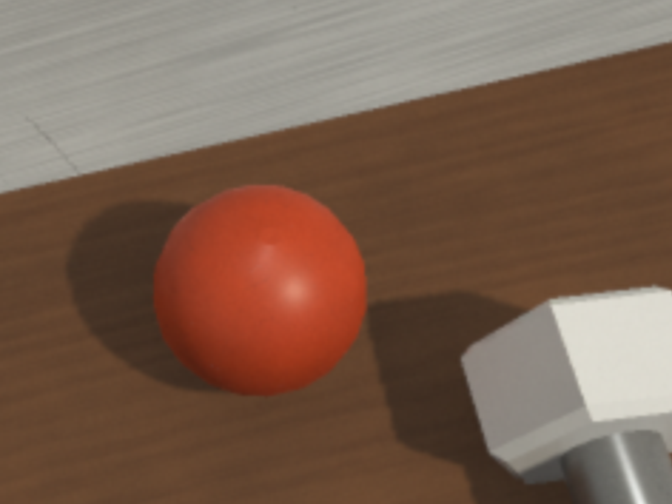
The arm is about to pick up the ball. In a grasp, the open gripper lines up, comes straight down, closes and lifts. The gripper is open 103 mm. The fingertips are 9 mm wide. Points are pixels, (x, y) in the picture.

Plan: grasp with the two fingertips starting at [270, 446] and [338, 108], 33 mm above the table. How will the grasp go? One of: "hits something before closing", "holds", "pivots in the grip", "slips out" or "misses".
holds
